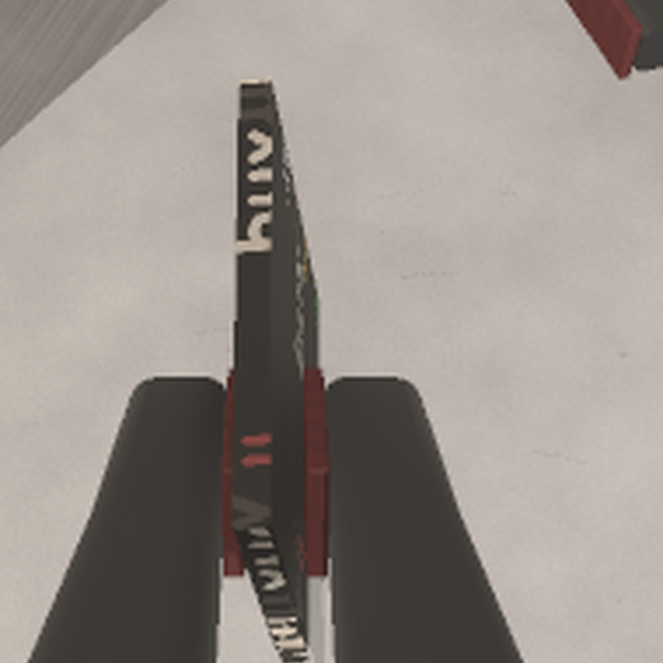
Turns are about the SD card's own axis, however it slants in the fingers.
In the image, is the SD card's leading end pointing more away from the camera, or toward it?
away

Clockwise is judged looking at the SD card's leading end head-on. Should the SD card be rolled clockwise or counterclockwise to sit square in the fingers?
counterclockwise
